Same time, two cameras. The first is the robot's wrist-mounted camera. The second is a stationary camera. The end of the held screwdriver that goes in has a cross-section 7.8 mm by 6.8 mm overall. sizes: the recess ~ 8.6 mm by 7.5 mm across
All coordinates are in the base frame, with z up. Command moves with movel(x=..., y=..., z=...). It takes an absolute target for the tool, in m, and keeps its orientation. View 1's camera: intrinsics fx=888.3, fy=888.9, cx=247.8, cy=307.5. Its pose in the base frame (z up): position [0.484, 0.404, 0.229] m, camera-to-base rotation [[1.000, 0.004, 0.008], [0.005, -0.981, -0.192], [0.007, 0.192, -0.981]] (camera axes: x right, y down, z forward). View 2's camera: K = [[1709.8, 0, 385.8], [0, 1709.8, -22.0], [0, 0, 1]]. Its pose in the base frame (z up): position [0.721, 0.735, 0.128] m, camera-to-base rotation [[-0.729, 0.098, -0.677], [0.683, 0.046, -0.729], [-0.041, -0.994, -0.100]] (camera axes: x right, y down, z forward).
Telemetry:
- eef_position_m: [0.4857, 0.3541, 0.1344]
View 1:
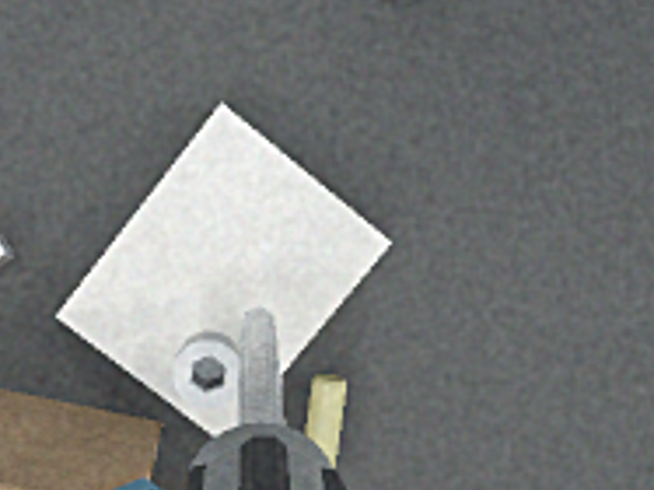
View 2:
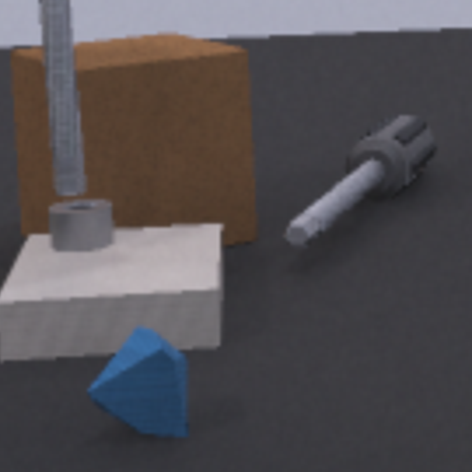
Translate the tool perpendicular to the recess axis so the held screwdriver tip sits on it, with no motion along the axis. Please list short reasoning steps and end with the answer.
Now at [0.4857, 0.3541, 0.1344]
Move by [-0.0118, -0.0146, 0.0000]
x: 0.4857 - 0.0118 = 0.4739
y: 0.3541 - 0.0146 = 0.3395
z: 0.1344 + 0.0000 = 0.1344
So: movel(x=0.4739, y=0.3395, z=0.1344)
